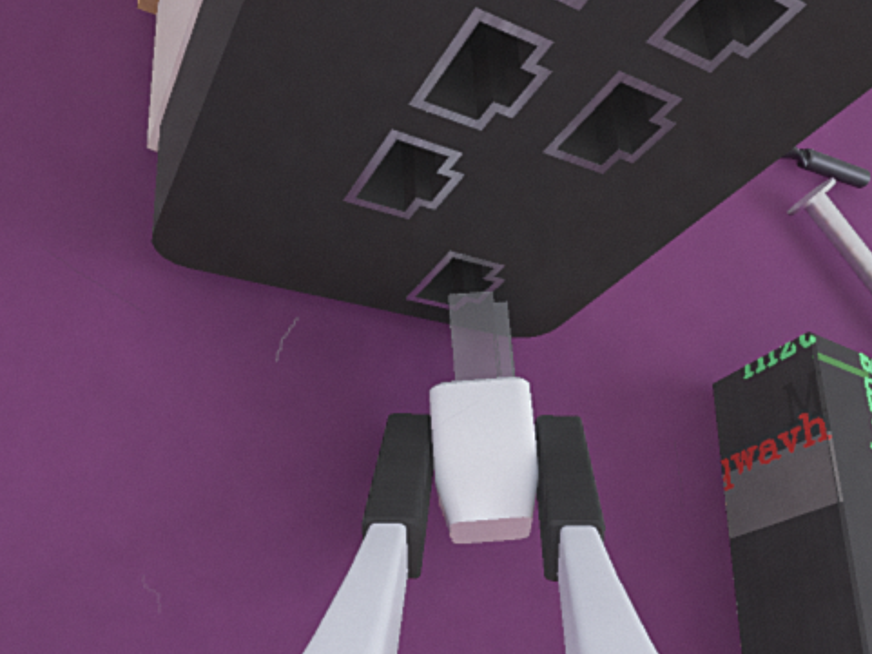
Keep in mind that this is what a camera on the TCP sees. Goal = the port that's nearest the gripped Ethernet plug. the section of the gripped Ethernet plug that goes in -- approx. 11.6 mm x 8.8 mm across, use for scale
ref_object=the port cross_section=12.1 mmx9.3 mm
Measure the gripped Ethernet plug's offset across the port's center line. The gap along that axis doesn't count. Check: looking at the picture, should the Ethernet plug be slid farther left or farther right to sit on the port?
Farther left
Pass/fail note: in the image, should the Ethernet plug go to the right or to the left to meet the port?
To the left
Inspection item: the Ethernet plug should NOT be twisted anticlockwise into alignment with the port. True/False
True
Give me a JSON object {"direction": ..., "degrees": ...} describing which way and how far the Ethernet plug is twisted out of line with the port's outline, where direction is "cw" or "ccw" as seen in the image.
{"direction": "ccw", "degrees": 32}
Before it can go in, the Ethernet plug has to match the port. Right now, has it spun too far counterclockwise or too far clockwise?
counterclockwise
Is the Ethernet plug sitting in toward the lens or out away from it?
out
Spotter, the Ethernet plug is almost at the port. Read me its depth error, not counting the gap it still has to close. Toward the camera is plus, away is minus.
-3.1 mm
